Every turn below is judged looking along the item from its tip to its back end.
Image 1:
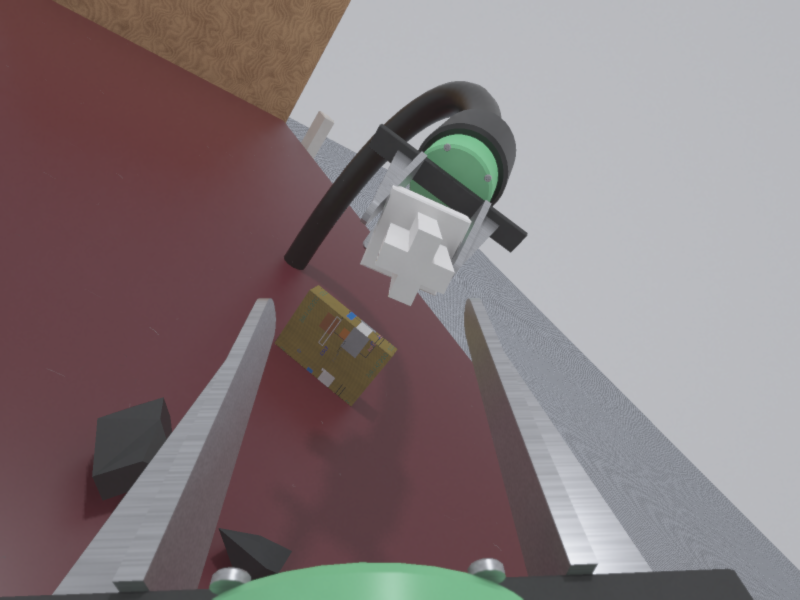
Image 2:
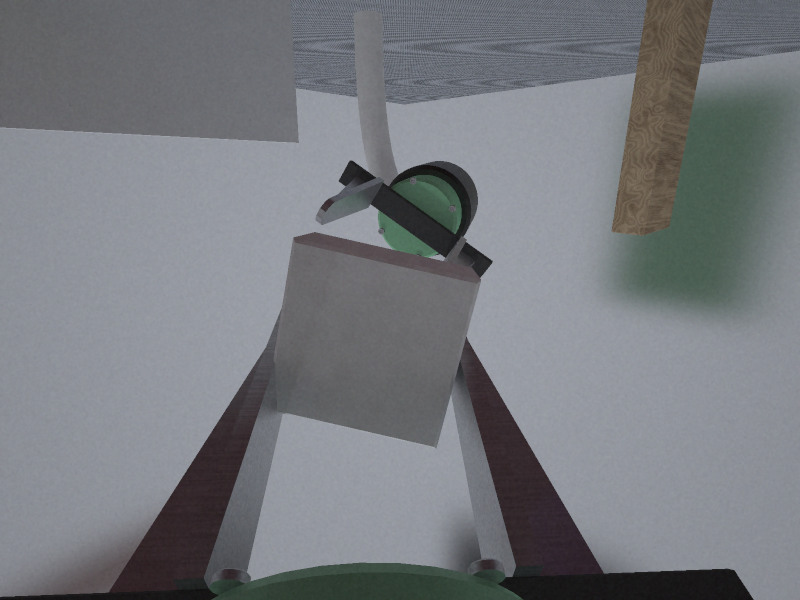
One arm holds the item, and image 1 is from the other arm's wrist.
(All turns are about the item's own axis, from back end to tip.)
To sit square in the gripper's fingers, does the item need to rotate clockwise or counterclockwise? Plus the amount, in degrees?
12 degrees clockwise
